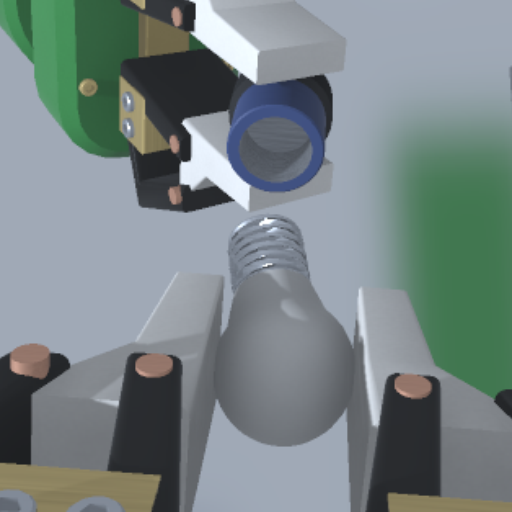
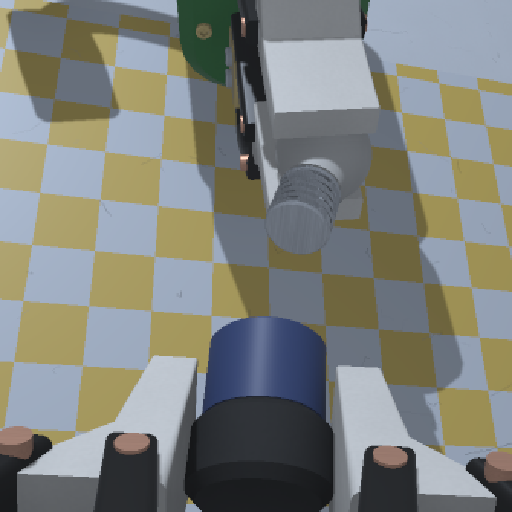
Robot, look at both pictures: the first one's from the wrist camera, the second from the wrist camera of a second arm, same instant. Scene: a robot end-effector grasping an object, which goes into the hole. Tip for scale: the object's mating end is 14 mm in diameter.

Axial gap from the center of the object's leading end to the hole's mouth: 27.6 mm
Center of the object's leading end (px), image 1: [264, 239]
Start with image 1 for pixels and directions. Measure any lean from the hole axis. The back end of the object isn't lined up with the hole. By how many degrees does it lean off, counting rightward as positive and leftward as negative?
+12°
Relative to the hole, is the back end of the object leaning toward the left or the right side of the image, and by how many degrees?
Toward the right side, 12 degrees
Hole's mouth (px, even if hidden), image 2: [268, 347]
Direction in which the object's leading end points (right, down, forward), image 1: [-0.17, -0.58, 0.79]
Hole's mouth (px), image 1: [275, 150]
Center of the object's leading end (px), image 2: [296, 229]
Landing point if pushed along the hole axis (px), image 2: [291, 348]
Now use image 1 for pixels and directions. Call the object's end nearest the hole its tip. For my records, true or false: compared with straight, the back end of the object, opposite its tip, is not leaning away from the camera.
False
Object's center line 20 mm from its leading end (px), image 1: [277, 325]
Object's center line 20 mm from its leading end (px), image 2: [315, 175]
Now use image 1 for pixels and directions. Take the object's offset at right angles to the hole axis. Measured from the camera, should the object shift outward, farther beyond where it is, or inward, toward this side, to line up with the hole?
Inward
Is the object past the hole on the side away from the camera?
Yes
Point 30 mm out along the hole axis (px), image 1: [264, 226]
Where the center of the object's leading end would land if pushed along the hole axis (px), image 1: [274, 167]
